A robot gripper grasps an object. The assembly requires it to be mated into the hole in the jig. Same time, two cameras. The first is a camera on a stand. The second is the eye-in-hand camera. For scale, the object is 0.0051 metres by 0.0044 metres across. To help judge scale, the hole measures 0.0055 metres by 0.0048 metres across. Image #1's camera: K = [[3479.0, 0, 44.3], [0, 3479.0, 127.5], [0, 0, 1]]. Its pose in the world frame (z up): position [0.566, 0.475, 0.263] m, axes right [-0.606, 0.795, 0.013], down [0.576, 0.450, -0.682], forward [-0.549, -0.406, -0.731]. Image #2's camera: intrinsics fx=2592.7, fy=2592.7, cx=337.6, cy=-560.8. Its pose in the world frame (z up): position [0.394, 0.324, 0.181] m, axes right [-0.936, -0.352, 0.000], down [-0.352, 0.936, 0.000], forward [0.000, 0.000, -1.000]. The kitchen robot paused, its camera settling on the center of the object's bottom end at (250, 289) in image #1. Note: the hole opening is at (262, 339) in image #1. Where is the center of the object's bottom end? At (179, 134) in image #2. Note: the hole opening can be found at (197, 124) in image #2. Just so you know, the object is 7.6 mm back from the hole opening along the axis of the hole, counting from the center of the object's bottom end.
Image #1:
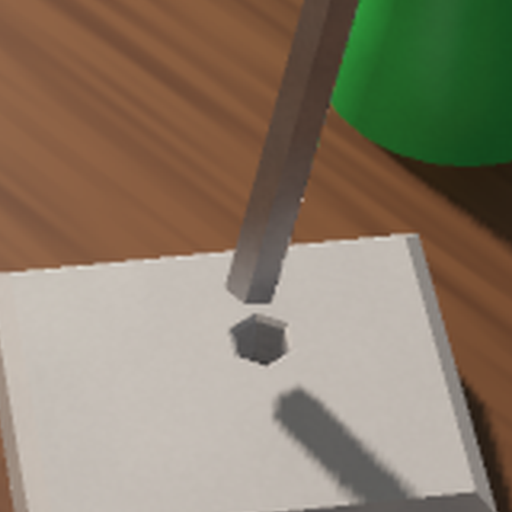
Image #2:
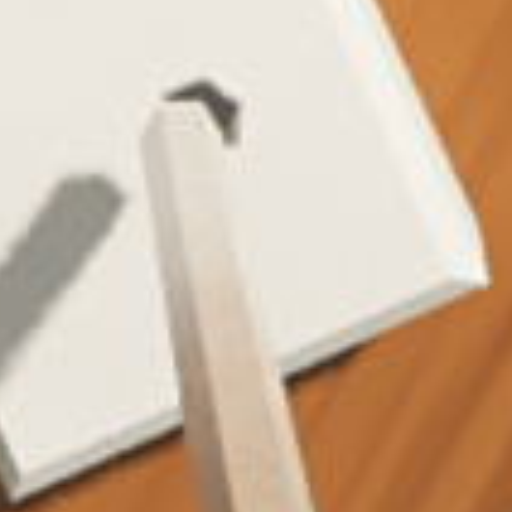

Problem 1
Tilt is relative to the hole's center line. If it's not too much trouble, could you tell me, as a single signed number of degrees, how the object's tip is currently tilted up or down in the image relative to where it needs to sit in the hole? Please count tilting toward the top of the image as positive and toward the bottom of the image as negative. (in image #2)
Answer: +7°
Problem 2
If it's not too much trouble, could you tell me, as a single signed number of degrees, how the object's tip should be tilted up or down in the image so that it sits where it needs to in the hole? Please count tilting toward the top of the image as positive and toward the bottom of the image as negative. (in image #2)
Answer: -7°
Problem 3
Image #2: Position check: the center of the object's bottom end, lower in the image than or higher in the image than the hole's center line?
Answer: higher
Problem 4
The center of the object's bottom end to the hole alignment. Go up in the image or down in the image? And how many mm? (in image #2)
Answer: down, 1.4 mm
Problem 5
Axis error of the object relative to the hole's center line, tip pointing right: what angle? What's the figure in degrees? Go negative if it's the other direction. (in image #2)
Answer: -8
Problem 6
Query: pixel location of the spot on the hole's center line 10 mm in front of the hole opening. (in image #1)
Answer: (268, 269)
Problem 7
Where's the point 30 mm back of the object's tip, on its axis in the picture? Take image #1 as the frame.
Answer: (320, 40)
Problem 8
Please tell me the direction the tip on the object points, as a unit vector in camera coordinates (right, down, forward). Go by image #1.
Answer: [-0.16, 0.74, 0.65]
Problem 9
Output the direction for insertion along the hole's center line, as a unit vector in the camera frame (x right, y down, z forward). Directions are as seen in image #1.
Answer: [-0.01, 0.68, 0.73]
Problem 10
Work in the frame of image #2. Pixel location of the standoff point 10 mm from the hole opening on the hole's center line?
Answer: (188, 167)
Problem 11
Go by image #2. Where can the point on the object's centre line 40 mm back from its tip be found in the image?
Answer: (244, 459)
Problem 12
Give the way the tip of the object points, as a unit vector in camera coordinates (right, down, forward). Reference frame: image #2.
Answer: [-0.14, -0.11, 0.98]
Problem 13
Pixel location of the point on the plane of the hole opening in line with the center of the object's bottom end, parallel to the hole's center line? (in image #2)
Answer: (186, 103)
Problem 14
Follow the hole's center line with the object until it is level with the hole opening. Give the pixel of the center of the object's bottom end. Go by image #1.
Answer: (245, 341)
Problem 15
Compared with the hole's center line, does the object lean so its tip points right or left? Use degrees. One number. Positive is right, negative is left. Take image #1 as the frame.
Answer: -8
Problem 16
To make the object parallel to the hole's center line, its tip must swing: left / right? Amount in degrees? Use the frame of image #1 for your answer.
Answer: right, 8°
